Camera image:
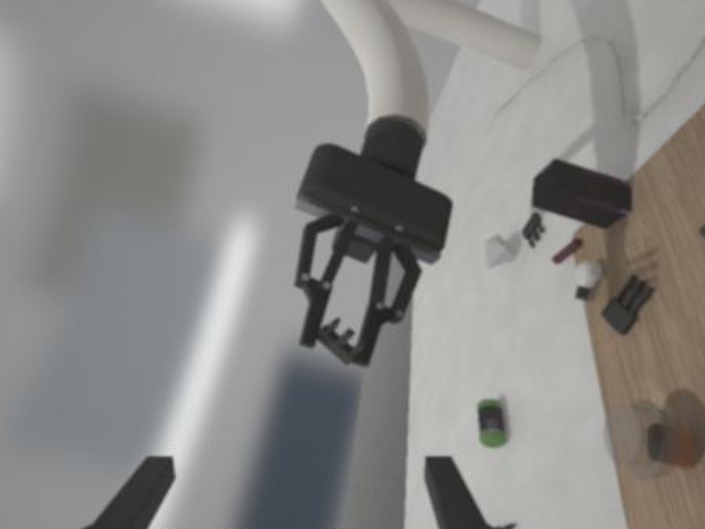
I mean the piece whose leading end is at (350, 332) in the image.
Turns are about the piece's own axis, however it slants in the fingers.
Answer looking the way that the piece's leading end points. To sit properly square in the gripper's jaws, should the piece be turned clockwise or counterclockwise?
Clockwise

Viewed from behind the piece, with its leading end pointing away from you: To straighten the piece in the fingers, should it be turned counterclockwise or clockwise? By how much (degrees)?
Clockwise, 23°

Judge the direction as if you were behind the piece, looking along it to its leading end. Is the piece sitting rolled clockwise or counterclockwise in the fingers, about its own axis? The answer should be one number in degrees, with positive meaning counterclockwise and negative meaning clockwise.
23
